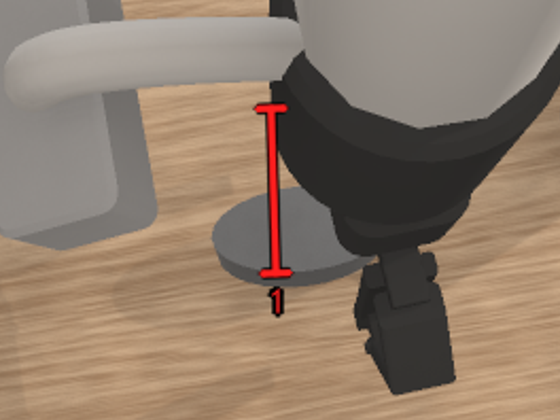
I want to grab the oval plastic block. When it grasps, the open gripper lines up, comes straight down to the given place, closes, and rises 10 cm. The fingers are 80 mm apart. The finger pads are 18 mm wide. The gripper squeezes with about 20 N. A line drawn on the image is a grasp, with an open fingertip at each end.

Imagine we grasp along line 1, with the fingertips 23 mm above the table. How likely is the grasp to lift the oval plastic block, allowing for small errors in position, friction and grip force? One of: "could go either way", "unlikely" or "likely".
unlikely
